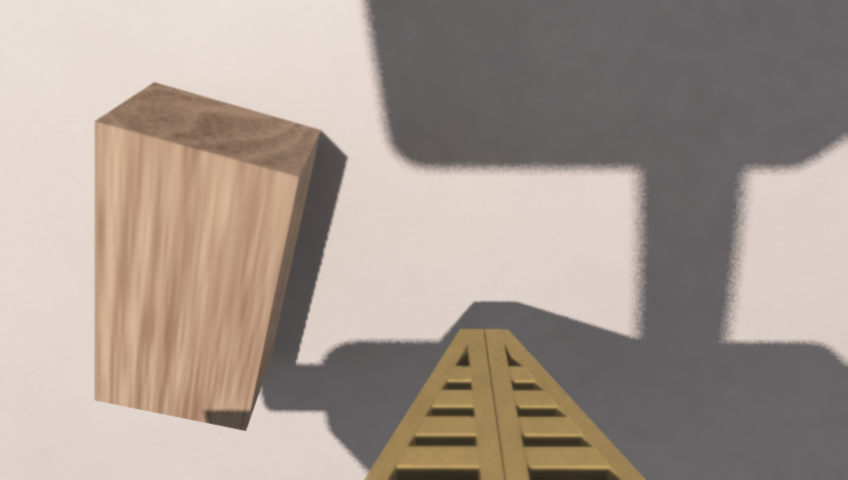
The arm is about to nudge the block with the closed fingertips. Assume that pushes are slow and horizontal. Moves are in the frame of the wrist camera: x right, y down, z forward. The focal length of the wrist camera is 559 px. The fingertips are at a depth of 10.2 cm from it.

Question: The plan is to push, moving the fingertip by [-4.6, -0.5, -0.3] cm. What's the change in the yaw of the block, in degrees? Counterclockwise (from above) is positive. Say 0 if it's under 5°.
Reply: -20

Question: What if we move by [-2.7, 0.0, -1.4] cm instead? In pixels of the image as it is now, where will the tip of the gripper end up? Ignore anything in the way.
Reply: [320, 366]

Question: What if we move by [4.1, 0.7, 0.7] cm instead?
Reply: [688, 376]

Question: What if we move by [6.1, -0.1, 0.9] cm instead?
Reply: [787, 338]

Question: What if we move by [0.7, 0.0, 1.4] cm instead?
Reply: [510, 336]
